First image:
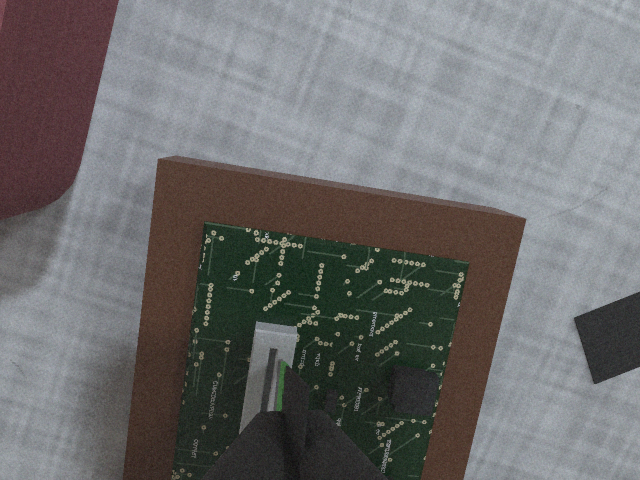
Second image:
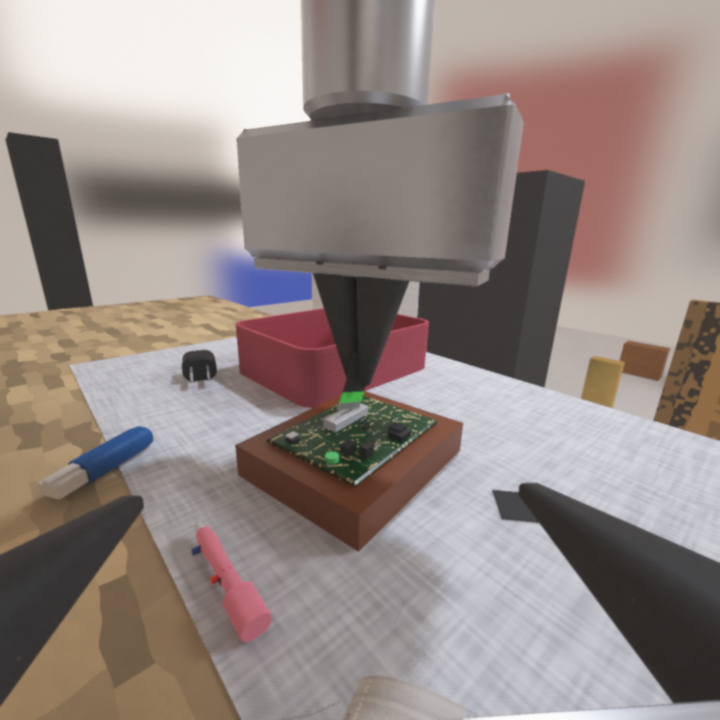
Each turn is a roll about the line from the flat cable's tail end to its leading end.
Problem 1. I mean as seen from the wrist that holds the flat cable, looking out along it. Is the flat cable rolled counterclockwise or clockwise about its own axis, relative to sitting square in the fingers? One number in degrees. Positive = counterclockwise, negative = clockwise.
-6
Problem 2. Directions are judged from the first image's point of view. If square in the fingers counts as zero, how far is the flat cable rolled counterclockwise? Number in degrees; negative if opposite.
-6
